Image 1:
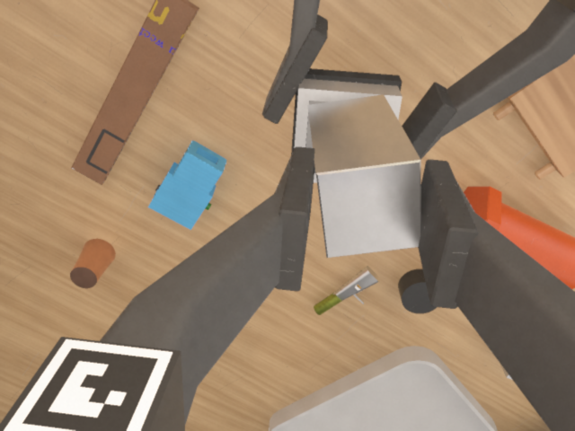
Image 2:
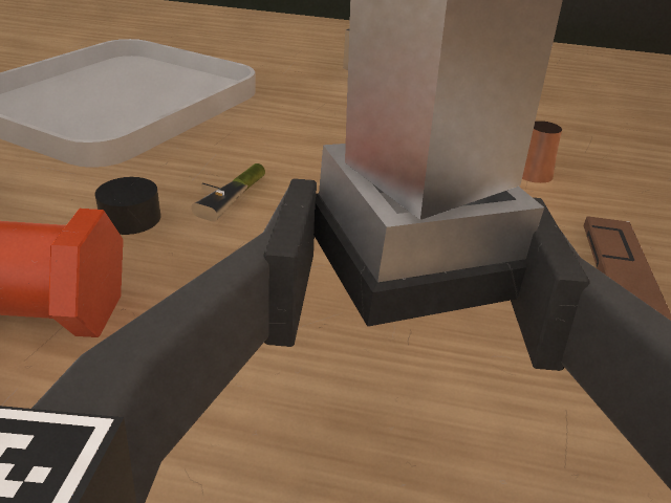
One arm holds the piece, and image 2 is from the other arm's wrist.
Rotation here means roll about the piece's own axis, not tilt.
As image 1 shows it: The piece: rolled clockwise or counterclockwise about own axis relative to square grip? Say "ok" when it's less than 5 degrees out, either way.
Counterclockwise
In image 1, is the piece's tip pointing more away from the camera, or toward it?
Away
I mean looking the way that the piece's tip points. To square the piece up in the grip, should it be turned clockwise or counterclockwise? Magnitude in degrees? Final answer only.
11 degrees clockwise
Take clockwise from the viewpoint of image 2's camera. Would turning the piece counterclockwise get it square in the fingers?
No
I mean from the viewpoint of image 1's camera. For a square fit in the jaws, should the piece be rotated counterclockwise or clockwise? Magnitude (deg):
11 degrees clockwise
